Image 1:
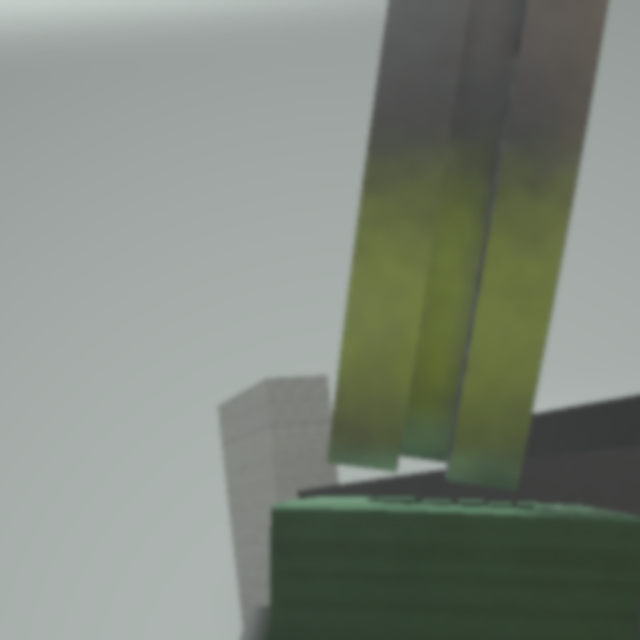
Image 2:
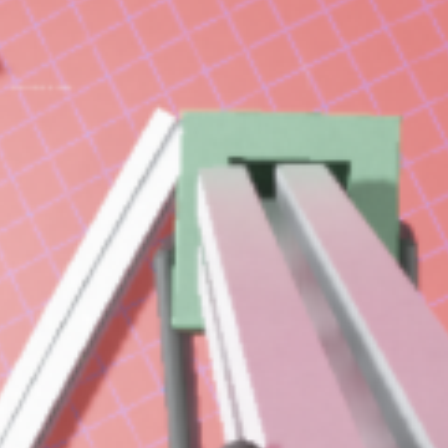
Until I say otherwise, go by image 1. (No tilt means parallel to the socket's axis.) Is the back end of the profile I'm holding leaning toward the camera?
Yes.

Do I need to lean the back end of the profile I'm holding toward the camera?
No.

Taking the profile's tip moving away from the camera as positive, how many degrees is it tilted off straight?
19°

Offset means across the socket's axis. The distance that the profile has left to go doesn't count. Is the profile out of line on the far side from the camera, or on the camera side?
On the camera side, 1.5 mm.

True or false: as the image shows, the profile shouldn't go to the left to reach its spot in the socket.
True

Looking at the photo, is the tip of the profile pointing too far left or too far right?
It's pointing too far left.
